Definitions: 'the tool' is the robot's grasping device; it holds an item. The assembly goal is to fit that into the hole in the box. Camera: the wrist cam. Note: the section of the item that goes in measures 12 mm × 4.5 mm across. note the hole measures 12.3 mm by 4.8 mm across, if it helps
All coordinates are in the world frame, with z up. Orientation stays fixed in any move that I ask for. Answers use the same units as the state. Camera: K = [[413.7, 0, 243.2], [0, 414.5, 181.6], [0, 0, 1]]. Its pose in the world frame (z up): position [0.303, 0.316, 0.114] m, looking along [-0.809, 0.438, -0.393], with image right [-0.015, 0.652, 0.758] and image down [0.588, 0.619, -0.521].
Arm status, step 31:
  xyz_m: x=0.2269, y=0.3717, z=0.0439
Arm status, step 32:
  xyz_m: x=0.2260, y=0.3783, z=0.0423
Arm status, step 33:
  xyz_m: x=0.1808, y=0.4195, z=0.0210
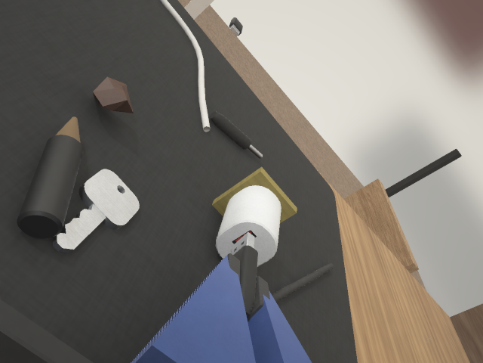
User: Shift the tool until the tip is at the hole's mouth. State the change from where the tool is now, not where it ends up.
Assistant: x=-0.0018, y=0.0003, z=0.0000
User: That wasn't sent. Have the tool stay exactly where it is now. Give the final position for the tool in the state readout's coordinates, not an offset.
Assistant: x=0.1808, y=0.4195, z=0.0210
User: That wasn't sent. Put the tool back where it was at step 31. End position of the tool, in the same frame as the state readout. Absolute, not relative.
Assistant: x=0.2269, y=0.3717, z=0.0439
